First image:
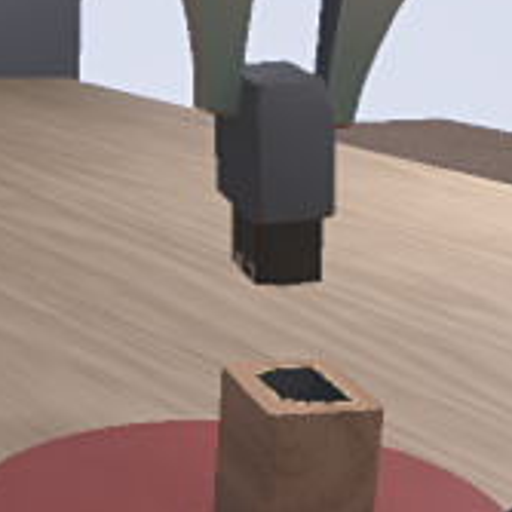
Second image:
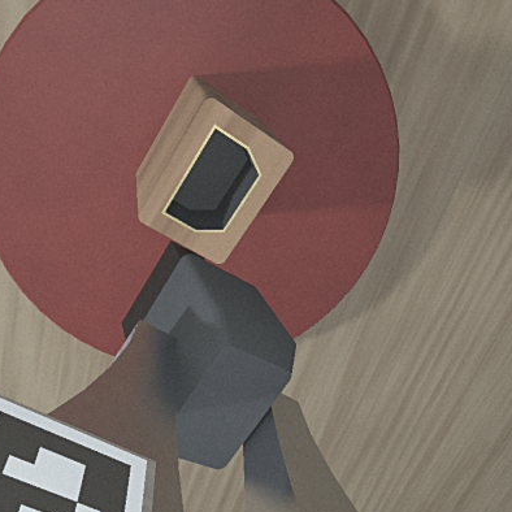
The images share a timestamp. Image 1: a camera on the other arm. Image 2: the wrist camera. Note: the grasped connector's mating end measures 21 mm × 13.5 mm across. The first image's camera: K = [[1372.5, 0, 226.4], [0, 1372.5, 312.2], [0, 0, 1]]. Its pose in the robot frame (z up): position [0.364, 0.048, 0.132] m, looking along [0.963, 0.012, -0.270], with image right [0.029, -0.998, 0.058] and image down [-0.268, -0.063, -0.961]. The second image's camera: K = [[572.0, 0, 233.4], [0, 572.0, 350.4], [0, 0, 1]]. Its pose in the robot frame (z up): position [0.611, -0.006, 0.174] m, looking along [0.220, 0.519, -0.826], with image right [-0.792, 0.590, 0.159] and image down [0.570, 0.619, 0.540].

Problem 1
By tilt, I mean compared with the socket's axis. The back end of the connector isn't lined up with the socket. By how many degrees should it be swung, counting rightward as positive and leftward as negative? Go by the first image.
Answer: +4°

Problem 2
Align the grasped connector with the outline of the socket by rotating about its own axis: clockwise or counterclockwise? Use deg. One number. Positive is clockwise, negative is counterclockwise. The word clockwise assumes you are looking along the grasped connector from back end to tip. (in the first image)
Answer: 0

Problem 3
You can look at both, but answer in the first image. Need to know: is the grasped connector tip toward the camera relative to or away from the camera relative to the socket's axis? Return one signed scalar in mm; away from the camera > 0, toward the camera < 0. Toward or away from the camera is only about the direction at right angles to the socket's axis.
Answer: 19.5

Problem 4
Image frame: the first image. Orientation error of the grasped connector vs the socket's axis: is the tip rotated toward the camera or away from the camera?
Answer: away

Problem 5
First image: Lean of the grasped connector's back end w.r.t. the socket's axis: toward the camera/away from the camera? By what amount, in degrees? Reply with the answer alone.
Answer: toward, 6°

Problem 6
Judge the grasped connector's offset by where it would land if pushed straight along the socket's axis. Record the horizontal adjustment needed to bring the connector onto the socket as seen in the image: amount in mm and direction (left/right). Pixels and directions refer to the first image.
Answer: 7.1 mm right
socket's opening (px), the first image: [300, 385]
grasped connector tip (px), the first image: [273, 269]
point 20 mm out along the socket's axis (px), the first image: [307, 287]
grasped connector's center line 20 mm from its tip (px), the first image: [273, 176]
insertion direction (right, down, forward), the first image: [-0.06, 0.96, 0.27]
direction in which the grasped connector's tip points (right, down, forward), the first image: [0.01, 0.93, 0.37]
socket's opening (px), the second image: [215, 187]
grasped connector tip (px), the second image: [172, 294]
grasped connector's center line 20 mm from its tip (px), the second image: [193, 342]
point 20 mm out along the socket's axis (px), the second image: [228, 218]
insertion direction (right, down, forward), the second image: [-0.16, -0.54, 0.83]
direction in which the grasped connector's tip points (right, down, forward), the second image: [-0.28, -0.52, 0.81]
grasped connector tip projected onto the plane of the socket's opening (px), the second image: [167, 260]
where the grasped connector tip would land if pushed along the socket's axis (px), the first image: [267, 353]
